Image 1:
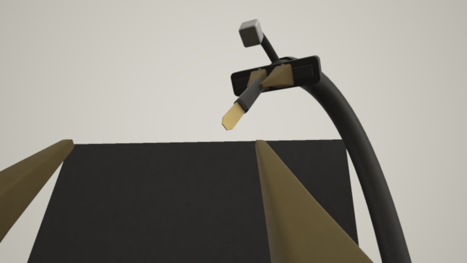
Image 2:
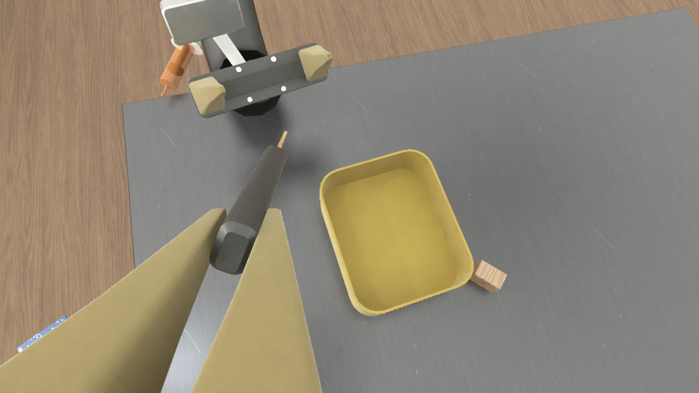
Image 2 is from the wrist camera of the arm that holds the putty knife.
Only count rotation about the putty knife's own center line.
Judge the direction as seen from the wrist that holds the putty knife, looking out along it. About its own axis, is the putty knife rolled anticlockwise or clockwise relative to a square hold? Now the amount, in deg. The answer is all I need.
24° clockwise
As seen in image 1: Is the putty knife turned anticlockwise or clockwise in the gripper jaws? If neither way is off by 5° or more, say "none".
anticlockwise
